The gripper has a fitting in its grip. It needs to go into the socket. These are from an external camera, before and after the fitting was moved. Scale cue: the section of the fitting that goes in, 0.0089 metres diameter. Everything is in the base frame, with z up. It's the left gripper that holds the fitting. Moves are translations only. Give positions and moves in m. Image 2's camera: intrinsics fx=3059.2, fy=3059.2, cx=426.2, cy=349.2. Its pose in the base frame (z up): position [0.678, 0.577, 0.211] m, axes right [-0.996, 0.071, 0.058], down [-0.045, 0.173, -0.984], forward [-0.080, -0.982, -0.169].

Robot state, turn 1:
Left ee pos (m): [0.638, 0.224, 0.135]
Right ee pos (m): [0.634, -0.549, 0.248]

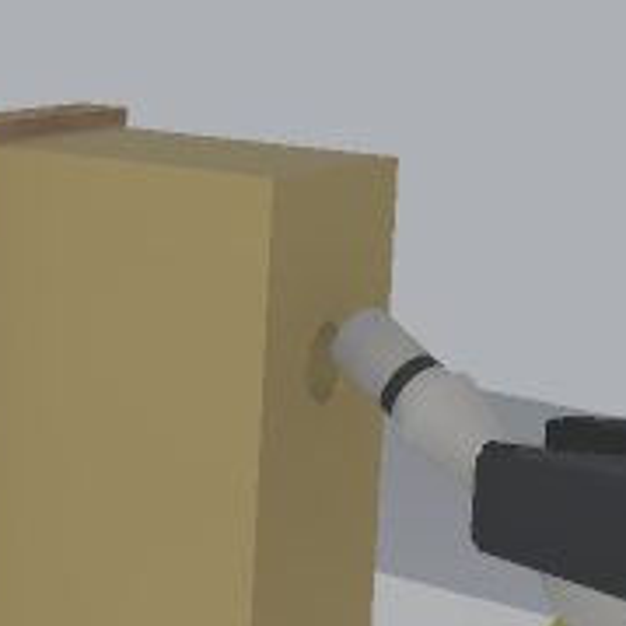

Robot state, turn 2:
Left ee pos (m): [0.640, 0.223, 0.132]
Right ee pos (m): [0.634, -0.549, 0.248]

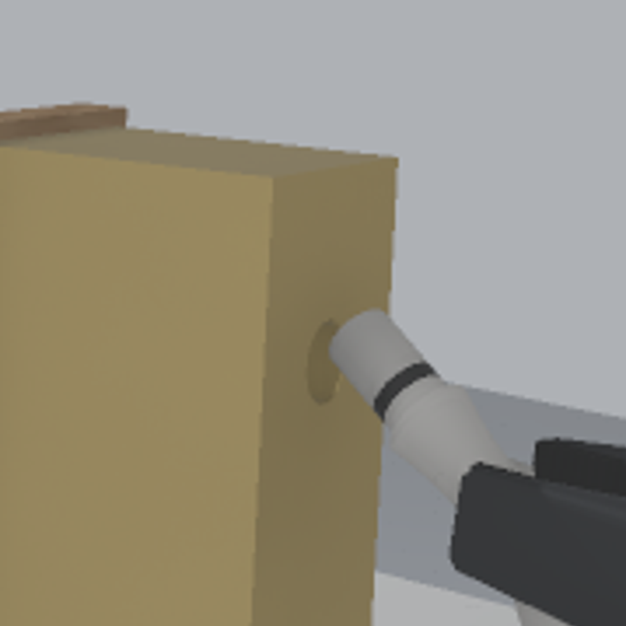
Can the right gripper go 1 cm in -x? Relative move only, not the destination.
[-0.010, 0.000, 0.000]
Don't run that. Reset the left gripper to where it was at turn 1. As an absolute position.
[0.638, 0.224, 0.135]
